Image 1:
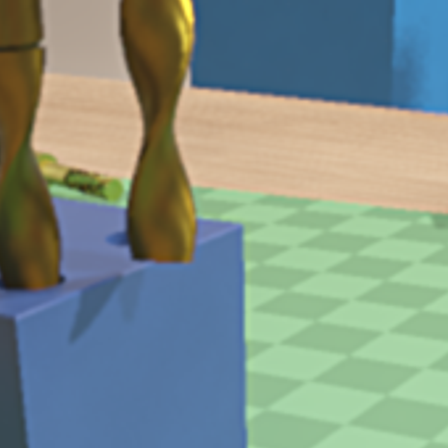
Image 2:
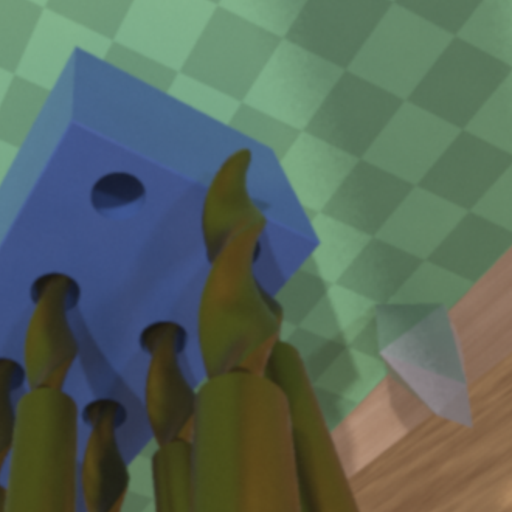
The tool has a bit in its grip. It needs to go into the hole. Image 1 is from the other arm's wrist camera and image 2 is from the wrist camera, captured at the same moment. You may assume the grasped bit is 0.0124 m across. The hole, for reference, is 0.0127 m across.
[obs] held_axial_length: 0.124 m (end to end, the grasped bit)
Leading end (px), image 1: (161, 261)
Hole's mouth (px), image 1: (138, 237)
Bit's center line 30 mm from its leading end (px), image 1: (157, 71)
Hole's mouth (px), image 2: (118, 196)
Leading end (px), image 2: (232, 170)
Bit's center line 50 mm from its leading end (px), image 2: (237, 315)
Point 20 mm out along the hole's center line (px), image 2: (121, 245)
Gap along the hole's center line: 2.5 mm
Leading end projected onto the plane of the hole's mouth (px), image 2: (230, 165)
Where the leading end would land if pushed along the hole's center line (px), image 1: (162, 275)
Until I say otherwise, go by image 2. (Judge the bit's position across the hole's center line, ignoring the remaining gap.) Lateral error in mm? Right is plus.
25.9 mm
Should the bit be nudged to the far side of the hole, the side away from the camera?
Yes
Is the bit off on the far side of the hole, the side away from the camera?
No
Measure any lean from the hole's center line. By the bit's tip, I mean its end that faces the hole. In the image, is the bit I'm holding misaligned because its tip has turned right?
Yes
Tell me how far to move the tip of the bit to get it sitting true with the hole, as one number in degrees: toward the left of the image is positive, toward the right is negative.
9°
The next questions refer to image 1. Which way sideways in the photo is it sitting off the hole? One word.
right
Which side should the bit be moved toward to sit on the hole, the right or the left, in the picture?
left
